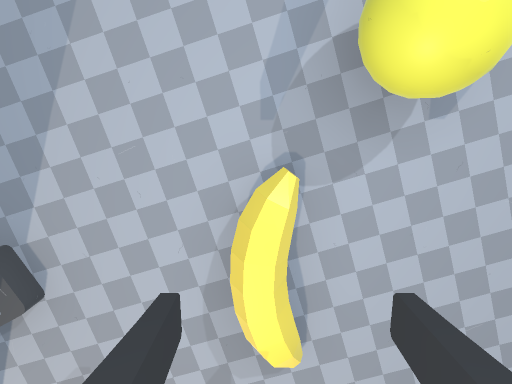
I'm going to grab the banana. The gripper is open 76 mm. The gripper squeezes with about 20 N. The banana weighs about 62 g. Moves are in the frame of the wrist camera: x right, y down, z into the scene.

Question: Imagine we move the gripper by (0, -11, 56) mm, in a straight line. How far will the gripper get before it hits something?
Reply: All the way
